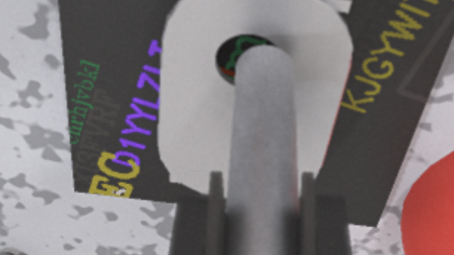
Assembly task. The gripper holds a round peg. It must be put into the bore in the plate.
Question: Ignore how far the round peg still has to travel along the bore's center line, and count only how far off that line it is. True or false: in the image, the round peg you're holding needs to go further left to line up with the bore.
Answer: True
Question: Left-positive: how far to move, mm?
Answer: 3.8 mm
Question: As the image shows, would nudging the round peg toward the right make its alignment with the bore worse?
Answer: Yes
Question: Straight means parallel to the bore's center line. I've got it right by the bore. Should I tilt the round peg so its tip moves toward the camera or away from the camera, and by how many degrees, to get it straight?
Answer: Tip toward the camera, 2°
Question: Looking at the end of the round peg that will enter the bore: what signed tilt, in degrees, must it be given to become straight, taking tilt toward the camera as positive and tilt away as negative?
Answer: 2°
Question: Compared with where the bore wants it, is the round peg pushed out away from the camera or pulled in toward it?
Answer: Pulled in
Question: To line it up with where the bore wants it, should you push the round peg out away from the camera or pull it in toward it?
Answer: Push out
